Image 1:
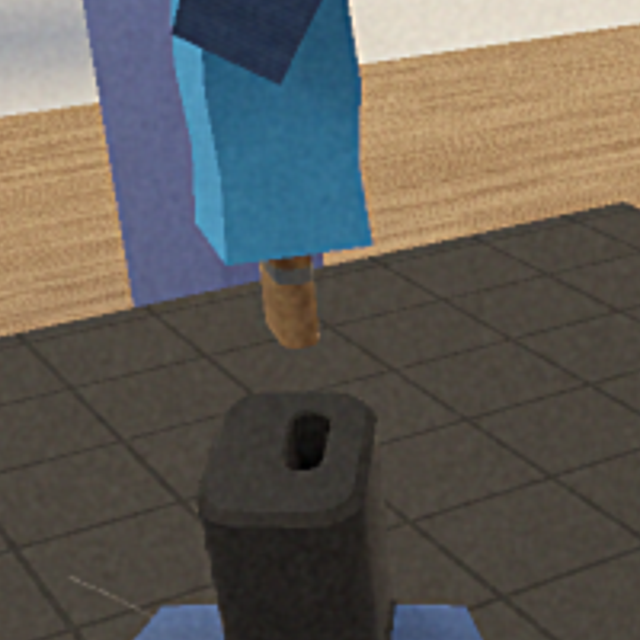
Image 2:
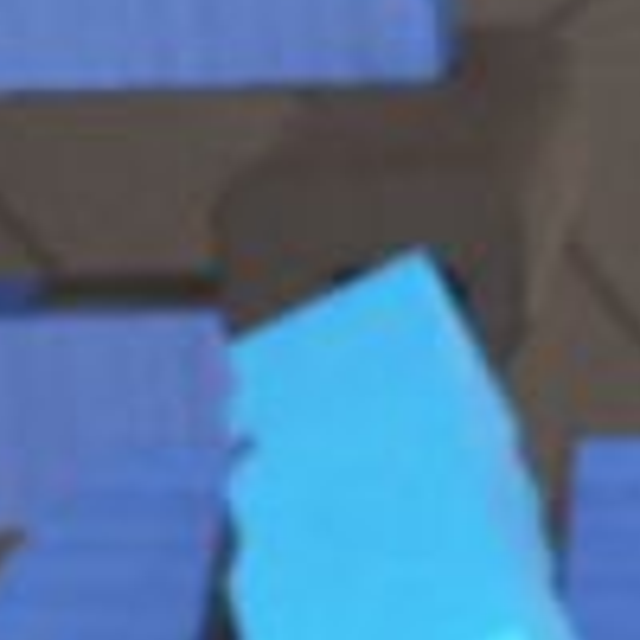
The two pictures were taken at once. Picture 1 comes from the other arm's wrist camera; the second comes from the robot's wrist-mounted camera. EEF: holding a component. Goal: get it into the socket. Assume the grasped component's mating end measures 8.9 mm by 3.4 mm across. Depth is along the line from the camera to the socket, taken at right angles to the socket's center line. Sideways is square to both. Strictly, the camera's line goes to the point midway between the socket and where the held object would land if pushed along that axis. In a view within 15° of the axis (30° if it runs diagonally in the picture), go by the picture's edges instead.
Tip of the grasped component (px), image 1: (292, 331)
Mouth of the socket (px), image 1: (307, 438)
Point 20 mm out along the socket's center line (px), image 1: (281, 250)
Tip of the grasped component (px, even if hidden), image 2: (366, 348)
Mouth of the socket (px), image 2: (394, 296)
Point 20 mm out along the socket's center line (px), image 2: (345, 387)
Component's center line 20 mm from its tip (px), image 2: (383, 444)
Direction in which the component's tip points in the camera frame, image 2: [-0.22, -0.30, 0.93]
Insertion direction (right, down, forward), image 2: [-0.01, -0.32, 0.95]
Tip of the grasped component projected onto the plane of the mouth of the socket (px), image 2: (394, 296)
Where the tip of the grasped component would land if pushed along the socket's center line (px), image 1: (307, 439)
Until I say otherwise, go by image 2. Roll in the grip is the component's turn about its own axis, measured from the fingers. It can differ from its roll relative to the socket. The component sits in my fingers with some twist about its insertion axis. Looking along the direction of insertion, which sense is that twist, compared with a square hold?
Counterclockwise
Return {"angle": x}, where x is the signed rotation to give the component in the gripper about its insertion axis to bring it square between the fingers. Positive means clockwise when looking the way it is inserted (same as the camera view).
{"angle": 23}
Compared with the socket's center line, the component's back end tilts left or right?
Right
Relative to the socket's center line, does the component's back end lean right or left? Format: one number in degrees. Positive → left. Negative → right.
-10
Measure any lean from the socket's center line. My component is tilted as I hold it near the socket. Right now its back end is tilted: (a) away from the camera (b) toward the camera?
b
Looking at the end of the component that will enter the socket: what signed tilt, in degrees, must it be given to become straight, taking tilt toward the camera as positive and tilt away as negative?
7°
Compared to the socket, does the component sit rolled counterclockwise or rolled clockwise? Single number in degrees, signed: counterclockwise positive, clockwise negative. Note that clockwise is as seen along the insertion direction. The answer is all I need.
23
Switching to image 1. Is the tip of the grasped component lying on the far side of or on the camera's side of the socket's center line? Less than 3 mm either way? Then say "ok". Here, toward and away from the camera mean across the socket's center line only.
ok
